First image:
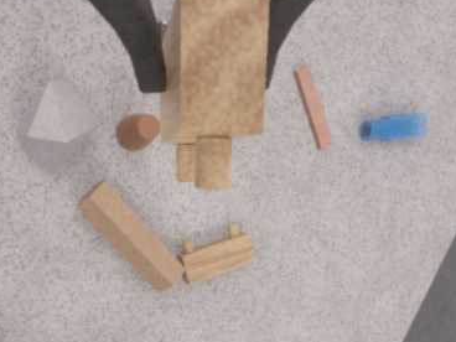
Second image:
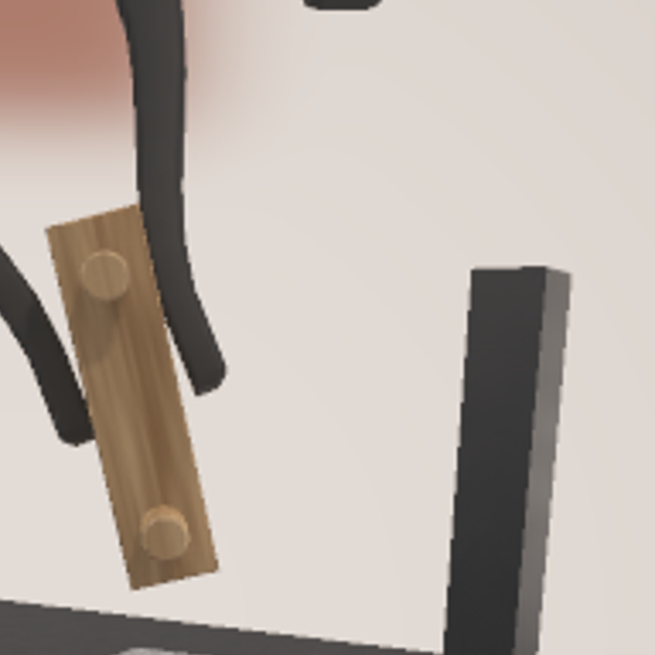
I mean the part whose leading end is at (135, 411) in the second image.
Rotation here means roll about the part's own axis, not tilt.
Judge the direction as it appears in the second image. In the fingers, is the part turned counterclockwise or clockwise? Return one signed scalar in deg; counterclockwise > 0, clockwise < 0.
-8
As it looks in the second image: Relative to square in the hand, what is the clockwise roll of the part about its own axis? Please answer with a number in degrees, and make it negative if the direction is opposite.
8
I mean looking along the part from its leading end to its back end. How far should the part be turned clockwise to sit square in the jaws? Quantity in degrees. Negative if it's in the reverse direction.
-8
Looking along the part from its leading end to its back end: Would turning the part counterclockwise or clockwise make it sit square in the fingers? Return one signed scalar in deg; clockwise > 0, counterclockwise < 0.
-8
